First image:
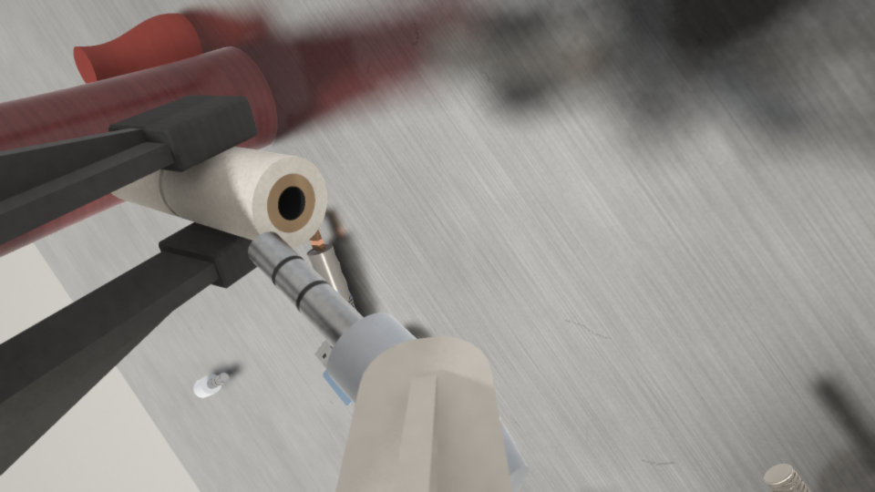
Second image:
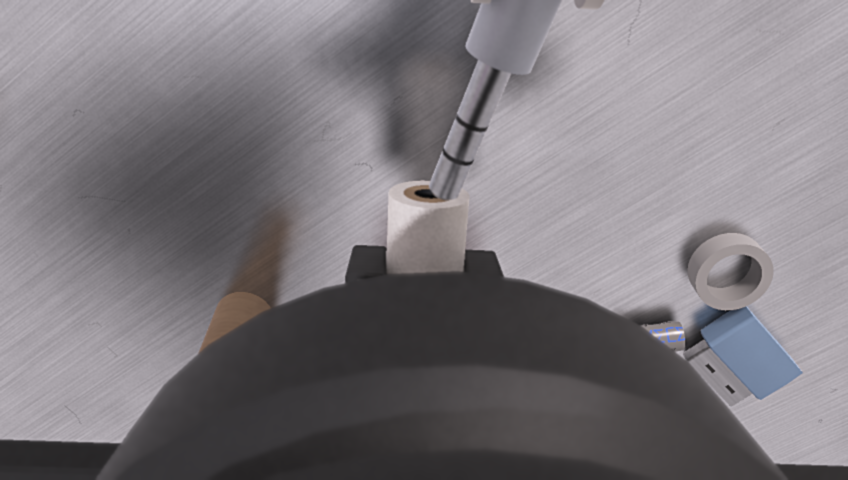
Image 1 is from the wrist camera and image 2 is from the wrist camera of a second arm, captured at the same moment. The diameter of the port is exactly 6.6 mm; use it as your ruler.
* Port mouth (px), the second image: [429, 193]
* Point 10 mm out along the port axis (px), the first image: [327, 211]
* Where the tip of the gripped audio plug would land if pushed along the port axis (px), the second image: [441, 212]
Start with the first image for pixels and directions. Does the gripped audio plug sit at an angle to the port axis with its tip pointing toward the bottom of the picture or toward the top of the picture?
Up
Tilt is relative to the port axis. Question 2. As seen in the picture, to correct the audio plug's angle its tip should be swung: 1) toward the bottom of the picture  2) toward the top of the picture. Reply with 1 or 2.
1
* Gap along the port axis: 4 mm
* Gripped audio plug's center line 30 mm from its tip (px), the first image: [363, 347]
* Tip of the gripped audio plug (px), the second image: [442, 193]
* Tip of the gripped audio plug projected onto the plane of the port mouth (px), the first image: [248, 240]
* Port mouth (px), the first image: [291, 203]
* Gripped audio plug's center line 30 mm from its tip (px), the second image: [498, 57]
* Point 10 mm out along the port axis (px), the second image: [431, 149]
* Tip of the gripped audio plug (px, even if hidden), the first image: [262, 244]
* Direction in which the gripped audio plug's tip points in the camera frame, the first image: [-0.66, -0.51, 0.55]
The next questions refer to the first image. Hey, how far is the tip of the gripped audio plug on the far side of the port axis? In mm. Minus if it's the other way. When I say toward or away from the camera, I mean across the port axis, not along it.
-7
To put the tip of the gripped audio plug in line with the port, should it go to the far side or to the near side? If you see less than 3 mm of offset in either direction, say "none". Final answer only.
Far side
